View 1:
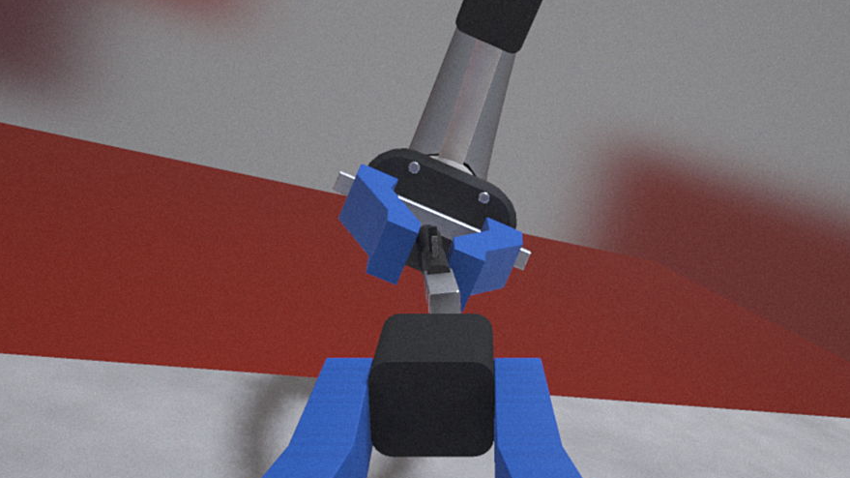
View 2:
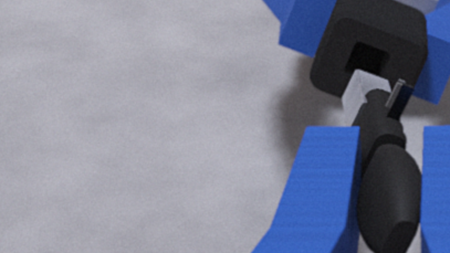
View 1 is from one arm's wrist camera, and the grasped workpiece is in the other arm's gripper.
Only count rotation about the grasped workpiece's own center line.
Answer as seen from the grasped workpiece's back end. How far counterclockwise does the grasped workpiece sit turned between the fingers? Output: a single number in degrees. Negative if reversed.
-27
